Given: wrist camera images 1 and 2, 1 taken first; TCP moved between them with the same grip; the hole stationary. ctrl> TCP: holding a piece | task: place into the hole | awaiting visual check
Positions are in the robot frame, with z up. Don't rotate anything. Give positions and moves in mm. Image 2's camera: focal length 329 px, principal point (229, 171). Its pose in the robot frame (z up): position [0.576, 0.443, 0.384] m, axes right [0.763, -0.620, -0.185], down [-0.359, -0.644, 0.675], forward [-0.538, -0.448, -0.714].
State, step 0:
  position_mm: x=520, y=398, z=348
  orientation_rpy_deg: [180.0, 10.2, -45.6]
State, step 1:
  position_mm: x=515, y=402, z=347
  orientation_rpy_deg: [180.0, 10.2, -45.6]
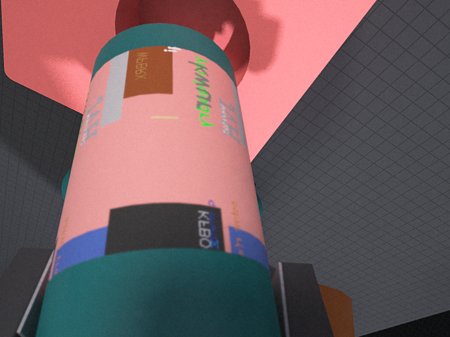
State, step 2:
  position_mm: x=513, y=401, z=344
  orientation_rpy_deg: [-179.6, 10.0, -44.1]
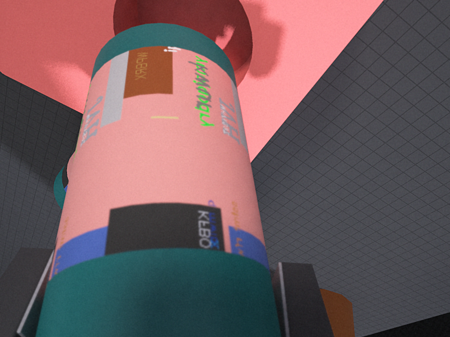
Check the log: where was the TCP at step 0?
x=520, y=398, z=348
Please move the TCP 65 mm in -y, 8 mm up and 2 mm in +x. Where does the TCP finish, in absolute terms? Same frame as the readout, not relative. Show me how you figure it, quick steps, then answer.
Now at x=513, y=401, z=344
Move by x=2, y=-65, z=8
x: 513 + 2 = 515
y: 401 - 65 = 336
z: 344 + 8 = 352
Final answer: x=515, y=336, z=352
